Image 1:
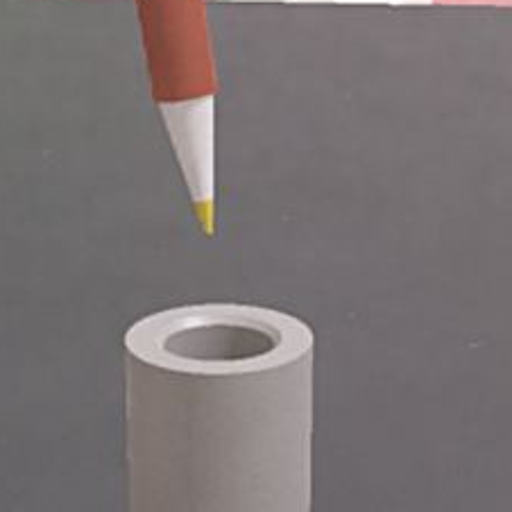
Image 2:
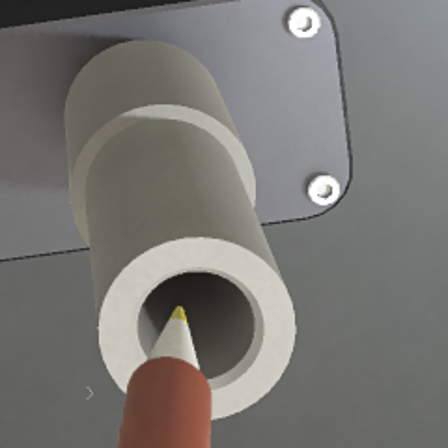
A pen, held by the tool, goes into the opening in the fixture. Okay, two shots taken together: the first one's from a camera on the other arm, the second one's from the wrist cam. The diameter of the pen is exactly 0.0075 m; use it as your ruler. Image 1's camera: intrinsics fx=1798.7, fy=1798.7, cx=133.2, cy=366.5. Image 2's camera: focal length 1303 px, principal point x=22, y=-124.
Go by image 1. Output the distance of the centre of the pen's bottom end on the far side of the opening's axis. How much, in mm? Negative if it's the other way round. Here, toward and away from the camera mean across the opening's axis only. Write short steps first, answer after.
Image 1: leading end at x=208, y=232, opening at x=218, y=337
Image 2: leading end at x=179, y=309, opening at x=196, y=330
Let g be the gap along the axis, d the offset away from image 1's camera, and s the offset to the right in image 1
s ≈ -1.0 mm
In image 1 it looks 12.2 mm out along the axis: 0.93 g + 0.37 d = 12.2
In image 2 it looks -2.3 mm out along the axis: 0.49 g - 0.87 d - 0.02 s = -2.3
Solving: g = 9.9 mm, d = 8.2 mm
So: +8.2
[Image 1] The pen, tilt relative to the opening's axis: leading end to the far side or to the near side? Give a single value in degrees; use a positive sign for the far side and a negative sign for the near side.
-3
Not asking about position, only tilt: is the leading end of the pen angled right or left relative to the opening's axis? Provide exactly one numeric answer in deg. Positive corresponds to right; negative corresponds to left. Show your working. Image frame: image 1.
Leading end at x=208, y=232
20 mm back along its center line: x=179, y=62
If it were straight, that would be at x=207, y=62
The difference has a component of 27.8 px left
At about 8.93 px/mm, that's 27.8 / 8.93 = 3.1 mm
Its tail end leans asin(3.1 / 20) = 9° that way, so its leading end points right
So: +9
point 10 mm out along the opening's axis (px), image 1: x=218, y=254
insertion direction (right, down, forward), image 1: [0.02, 0.92, 0.38]
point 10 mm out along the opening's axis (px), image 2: x=209, y=380
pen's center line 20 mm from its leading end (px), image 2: x=166, y=420
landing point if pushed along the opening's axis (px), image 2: x=169, y=264
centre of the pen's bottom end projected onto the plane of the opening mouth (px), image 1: x=209, y=312
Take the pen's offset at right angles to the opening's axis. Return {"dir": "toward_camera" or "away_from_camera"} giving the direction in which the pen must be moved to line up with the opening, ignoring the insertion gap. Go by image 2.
{"dir": "away_from_camera"}
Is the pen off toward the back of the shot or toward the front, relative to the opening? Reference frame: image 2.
Toward the front
